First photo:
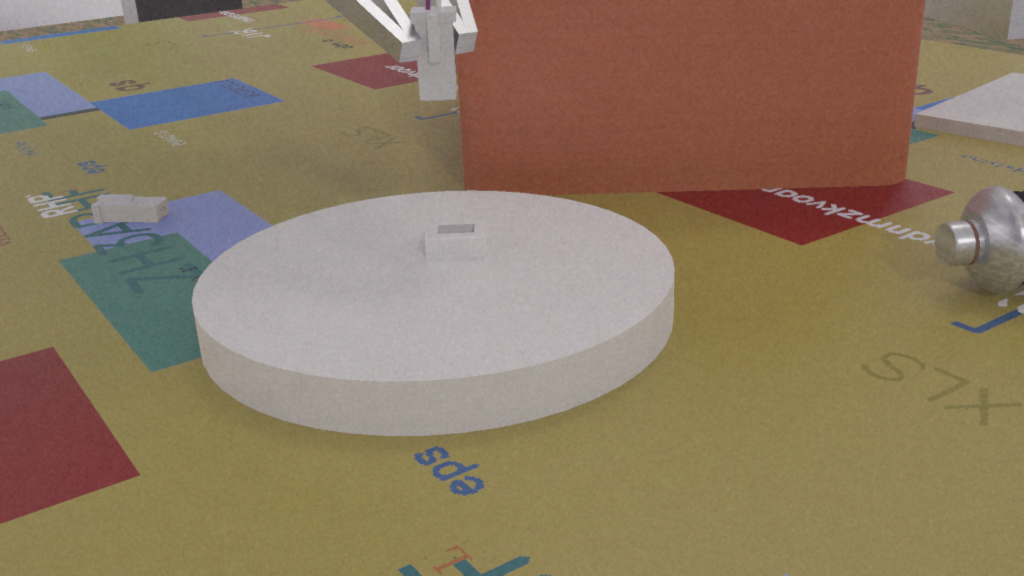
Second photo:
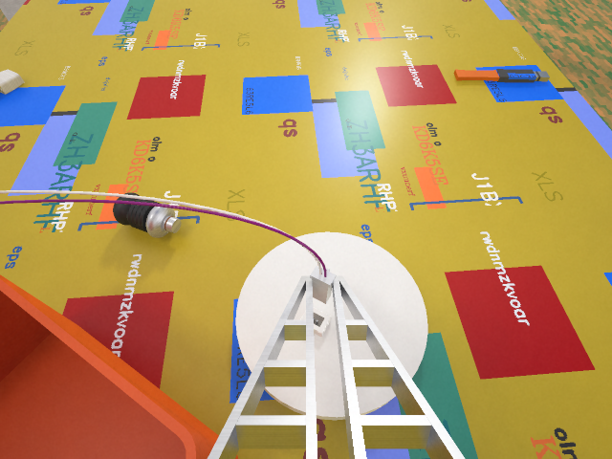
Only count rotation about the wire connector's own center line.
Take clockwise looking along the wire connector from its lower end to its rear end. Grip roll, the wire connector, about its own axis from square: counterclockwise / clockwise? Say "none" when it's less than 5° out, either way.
counterclockwise

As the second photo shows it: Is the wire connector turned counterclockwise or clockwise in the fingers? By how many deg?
clockwise, 29°

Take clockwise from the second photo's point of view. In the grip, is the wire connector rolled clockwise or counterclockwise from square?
clockwise
